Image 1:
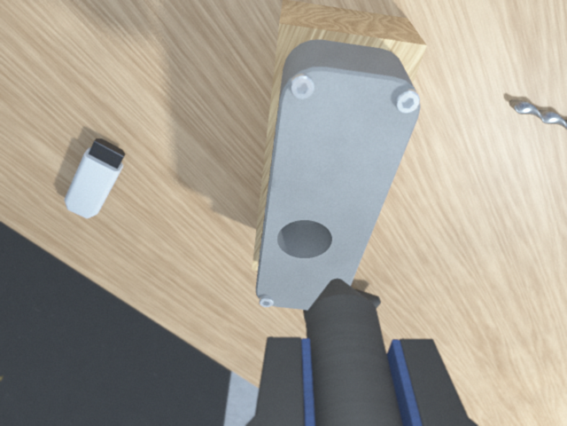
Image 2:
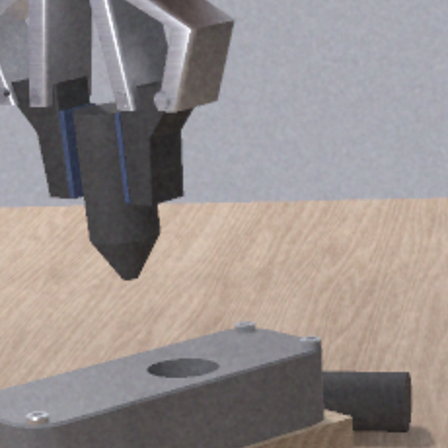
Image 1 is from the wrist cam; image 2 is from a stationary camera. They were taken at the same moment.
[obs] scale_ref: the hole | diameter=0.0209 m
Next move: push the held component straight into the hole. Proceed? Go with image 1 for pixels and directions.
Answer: Not yet. Swing the held component's tail end 2° left and 2° away from the camera, pivoting on its tip. Move the held component 10 mm left and 9 mm away from the camera. Then slide it straight in.
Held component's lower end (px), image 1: [336, 283]
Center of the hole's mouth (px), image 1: [304, 240]
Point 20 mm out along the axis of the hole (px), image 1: [304, 282]
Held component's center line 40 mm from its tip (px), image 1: [355, 420]
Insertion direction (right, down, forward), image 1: [0.04, -0.67, 0.74]
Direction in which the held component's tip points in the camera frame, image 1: [0.00, -0.64, 0.77]
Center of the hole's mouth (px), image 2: [183, 367]
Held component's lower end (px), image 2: [130, 278]
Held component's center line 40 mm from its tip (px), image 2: [113, 138]
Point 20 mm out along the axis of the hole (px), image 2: [179, 300]
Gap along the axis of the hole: 27 mm
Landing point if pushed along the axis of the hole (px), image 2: [136, 371]
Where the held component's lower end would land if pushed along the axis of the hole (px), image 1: [331, 222]
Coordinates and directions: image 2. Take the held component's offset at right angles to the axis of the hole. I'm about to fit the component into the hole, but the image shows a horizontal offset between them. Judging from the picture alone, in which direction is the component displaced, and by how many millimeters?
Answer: Left, 13 mm.
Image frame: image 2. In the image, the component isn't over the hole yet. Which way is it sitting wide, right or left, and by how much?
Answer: Left, 13 mm
